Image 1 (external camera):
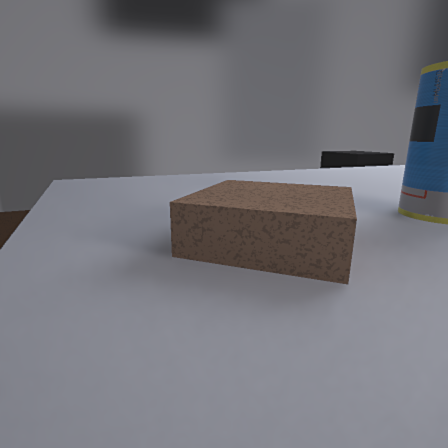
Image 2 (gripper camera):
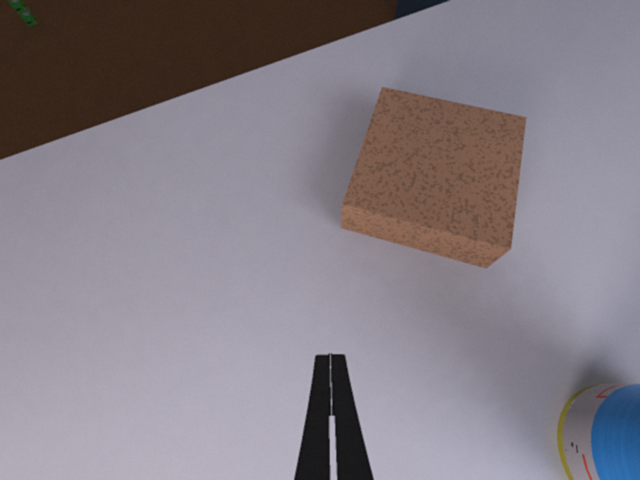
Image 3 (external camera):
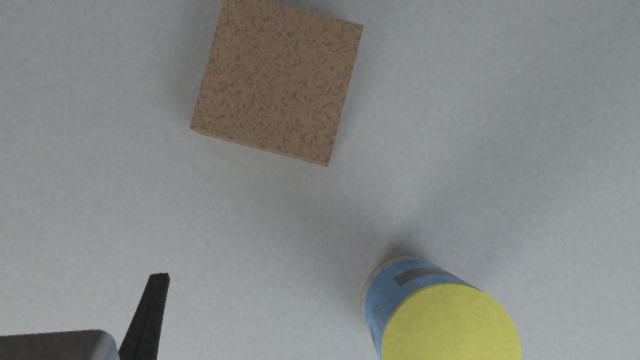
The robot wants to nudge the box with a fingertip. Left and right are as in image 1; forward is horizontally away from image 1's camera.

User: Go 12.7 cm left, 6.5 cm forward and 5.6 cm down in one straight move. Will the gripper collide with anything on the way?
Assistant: Yes.
